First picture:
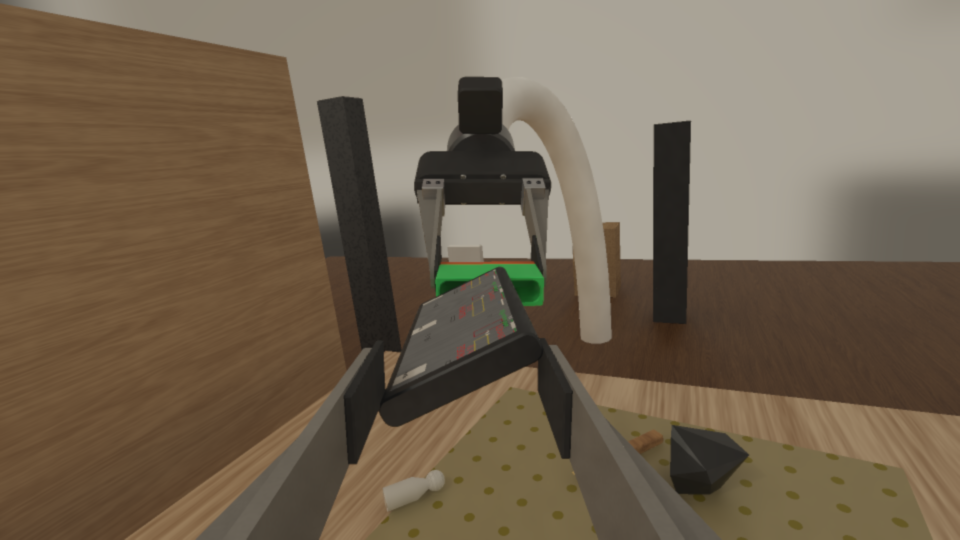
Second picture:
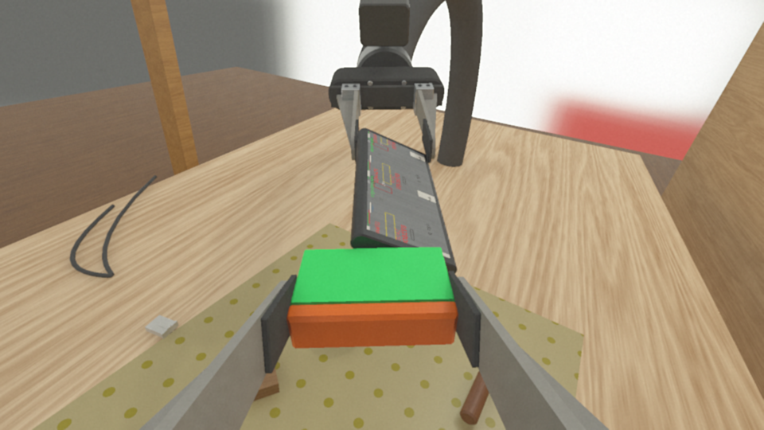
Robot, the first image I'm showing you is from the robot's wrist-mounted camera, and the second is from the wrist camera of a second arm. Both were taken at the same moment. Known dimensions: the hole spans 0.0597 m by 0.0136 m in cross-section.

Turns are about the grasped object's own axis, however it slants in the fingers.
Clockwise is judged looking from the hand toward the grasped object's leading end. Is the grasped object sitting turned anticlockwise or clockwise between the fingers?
anticlockwise

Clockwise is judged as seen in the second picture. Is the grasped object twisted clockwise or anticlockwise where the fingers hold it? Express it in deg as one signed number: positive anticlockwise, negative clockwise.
-25.8

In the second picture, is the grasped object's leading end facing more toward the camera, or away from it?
toward

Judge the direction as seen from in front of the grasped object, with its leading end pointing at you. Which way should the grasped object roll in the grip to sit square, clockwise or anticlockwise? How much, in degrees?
anticlockwise, 25.8 degrees
